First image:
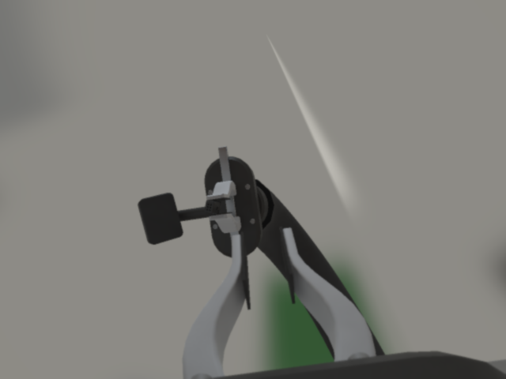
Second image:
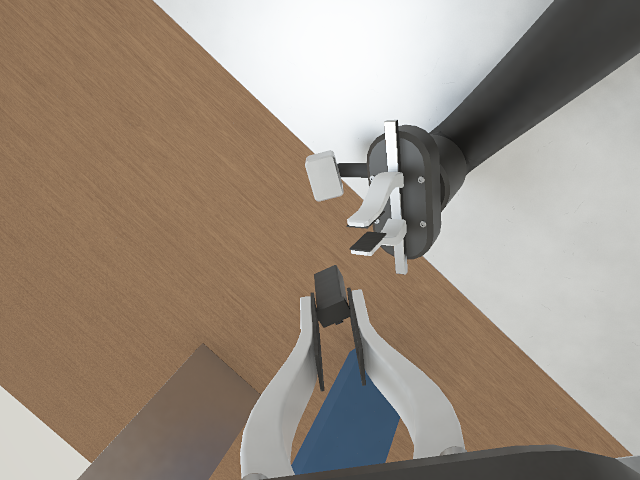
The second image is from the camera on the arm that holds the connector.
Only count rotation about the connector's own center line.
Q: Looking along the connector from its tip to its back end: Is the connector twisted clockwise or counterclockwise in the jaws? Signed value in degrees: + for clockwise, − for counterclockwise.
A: 19
